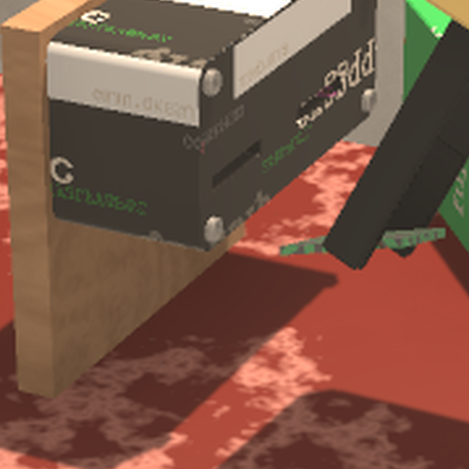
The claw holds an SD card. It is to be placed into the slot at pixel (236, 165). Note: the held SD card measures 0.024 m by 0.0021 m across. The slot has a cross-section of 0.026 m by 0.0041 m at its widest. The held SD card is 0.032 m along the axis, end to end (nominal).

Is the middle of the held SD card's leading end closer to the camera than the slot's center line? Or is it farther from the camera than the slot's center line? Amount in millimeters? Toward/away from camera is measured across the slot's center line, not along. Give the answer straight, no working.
closer, 14.1 mm

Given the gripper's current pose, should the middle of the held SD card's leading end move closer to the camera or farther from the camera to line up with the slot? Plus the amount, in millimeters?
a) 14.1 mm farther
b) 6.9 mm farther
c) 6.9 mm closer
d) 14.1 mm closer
a

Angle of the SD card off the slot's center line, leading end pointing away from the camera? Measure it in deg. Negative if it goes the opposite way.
2

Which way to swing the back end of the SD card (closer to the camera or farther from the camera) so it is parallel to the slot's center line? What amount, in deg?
farther, 2 degrees

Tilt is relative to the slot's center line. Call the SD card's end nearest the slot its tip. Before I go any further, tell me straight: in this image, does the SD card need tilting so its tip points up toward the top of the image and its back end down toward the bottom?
Yes

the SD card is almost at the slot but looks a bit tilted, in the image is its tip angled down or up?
its tip is angled down.

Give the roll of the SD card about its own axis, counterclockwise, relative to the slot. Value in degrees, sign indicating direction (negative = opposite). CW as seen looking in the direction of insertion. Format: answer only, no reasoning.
-17

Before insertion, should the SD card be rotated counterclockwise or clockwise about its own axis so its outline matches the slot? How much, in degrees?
counterclockwise, 17 degrees

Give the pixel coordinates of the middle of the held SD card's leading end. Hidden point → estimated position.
[299, 245]

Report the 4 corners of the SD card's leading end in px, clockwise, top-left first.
[278, 246], [319, 236], [320, 245], [278, 255]

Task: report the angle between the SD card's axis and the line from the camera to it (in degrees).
66 degrees

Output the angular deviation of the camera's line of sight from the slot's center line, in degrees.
66 degrees

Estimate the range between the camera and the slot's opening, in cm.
66.0 cm

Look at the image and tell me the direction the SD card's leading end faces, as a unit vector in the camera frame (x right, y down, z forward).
[-0.92, 0.05, 0.40]

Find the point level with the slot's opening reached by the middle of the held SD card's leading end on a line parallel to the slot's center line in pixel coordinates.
[199, 224]

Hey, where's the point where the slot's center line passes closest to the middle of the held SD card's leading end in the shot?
[335, 185]
